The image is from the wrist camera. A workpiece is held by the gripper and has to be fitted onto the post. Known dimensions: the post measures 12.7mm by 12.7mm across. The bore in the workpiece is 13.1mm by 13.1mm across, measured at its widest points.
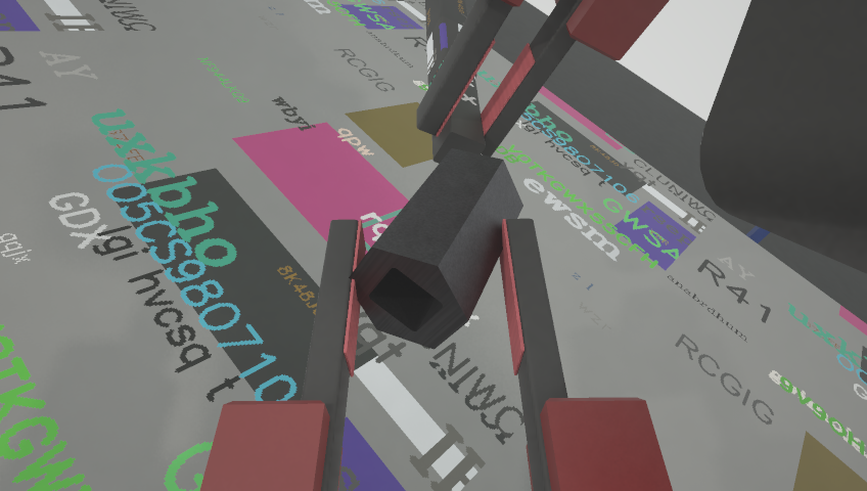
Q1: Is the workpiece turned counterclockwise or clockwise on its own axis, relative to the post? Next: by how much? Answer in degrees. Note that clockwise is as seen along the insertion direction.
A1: clockwise, 3°
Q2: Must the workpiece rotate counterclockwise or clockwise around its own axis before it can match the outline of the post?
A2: counterclockwise
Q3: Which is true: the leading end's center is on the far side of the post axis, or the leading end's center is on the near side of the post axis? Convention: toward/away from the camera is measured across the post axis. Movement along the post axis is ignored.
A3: near side
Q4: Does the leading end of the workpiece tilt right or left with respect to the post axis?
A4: right
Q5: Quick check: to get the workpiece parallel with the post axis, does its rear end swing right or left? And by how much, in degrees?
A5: right, 22°
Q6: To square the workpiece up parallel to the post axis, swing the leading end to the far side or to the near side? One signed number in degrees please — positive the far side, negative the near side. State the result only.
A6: -15
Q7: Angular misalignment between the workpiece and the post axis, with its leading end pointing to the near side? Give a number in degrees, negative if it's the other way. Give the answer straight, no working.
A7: -15
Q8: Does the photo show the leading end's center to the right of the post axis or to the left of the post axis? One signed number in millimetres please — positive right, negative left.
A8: 3.1
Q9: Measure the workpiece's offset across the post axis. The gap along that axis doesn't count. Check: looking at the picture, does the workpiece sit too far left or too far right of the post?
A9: Too far right
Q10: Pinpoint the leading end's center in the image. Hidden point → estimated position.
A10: (473,192)
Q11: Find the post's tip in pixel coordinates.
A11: (458,153)
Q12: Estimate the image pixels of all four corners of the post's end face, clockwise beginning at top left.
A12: (450,131), (486,145), (466,173), (431,160)
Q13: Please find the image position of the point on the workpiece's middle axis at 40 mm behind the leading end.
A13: (415,284)
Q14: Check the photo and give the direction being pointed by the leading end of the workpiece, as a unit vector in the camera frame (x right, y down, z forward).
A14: [0.38, -0.57, 0.73]
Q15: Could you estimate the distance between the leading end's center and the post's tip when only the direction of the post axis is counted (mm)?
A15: 23.0 mm
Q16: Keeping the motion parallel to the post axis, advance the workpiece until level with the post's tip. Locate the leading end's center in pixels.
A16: (467,140)
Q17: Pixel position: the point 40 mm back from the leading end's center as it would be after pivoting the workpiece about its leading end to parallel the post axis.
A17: (487,316)
